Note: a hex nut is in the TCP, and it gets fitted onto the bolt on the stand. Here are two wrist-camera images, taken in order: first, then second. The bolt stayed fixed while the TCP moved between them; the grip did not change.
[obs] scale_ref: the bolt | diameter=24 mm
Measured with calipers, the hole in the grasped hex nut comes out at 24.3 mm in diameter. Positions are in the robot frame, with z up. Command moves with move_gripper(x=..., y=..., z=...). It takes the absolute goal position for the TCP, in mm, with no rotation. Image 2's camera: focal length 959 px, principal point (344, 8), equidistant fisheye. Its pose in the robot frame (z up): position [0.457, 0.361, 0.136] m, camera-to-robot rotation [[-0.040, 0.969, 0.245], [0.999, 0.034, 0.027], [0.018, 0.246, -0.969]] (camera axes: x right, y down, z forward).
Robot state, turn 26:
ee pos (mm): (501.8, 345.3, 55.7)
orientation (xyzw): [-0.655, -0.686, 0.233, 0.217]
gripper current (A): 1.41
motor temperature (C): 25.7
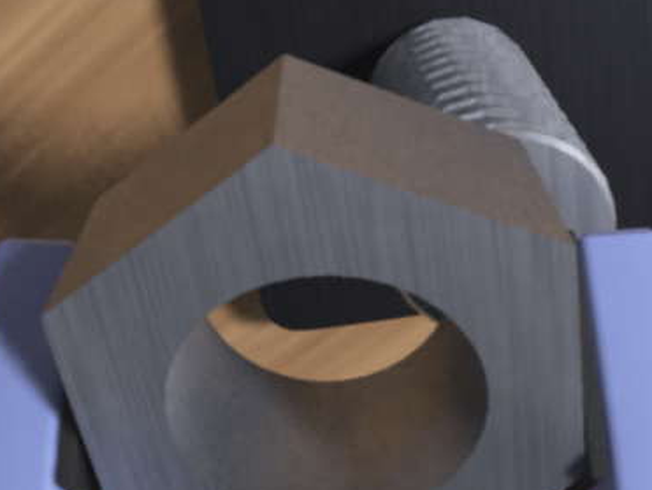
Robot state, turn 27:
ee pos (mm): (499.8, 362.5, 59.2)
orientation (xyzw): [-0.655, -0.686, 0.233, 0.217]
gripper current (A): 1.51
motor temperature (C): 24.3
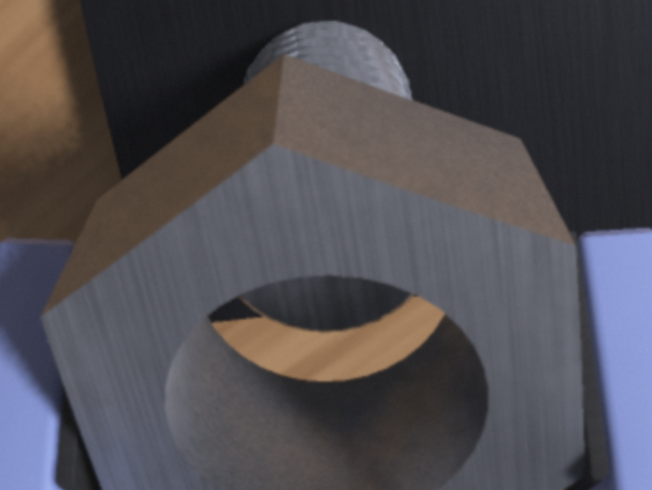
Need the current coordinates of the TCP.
(499.8, 362.5, 59.2)

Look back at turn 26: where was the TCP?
(501.8, 345.3, 55.7)
